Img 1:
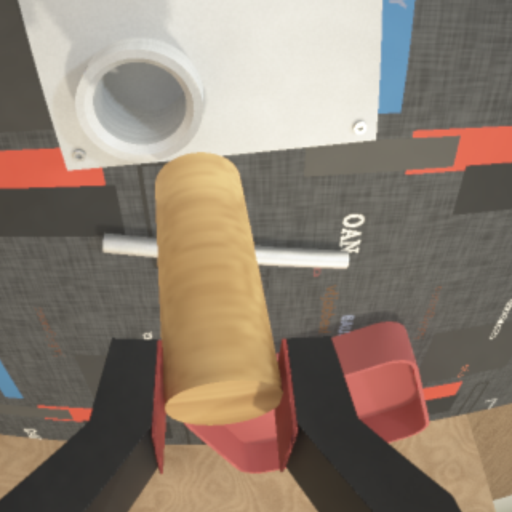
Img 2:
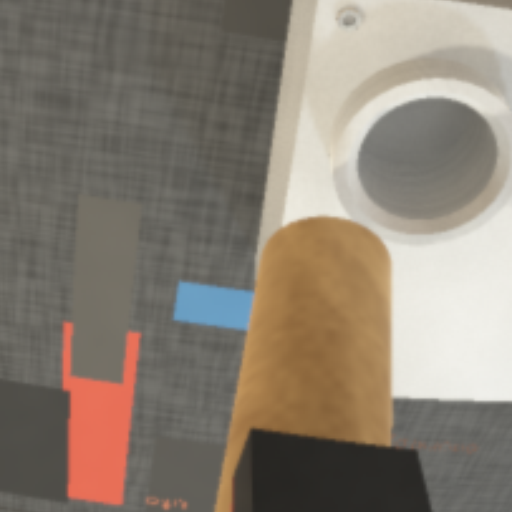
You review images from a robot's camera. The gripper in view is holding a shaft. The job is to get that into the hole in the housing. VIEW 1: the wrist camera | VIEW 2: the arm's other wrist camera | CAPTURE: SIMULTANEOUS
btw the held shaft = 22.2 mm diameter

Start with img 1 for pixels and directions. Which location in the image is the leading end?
(197, 184)

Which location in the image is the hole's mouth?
(138, 108)

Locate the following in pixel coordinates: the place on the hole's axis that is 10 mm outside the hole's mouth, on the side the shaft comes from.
(134, 128)

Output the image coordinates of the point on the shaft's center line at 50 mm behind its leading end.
(219, 358)

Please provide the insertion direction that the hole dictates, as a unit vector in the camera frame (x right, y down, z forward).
[0.00, -0.54, 0.84]

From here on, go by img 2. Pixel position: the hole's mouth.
(430, 167)

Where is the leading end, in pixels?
(326, 267)

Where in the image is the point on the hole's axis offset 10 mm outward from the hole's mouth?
(440, 199)

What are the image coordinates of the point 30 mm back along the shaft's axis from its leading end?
(313, 409)

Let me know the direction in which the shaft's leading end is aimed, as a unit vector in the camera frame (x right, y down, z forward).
[0.12, -0.59, 0.80]

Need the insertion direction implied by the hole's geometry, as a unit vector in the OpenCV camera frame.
[0.00, -0.54, 0.84]

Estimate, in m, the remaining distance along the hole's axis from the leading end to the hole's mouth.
0.0129 m

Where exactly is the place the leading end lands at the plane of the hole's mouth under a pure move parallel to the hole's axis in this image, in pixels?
(321, 222)

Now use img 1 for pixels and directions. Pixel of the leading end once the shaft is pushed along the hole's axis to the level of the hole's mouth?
(198, 156)

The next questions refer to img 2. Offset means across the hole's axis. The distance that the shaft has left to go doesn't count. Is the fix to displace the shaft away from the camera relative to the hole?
No

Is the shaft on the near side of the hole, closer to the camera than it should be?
No

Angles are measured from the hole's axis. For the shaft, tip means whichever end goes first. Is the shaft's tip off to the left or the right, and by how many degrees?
The right, 8°

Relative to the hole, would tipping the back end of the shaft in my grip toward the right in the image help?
Yes

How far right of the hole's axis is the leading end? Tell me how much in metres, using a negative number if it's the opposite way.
-0.0210

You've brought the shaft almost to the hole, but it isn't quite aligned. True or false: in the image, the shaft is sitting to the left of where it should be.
True
